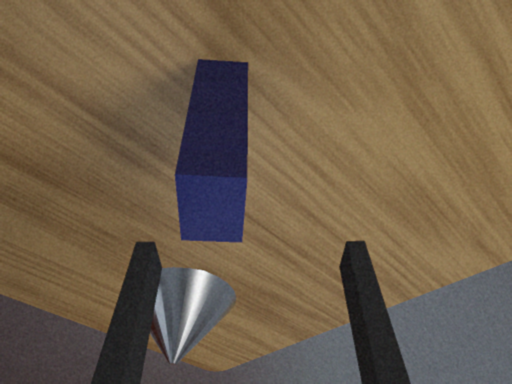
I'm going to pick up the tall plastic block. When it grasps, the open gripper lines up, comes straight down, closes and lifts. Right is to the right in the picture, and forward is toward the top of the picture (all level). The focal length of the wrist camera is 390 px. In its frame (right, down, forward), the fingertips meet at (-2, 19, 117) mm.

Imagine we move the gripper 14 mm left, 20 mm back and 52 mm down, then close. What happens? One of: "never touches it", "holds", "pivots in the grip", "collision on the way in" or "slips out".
never touches it

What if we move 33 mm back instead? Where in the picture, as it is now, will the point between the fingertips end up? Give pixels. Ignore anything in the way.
(251, 308)

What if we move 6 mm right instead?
(269, 254)

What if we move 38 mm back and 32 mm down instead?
(251, 246)

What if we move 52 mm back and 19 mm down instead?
(251, 290)
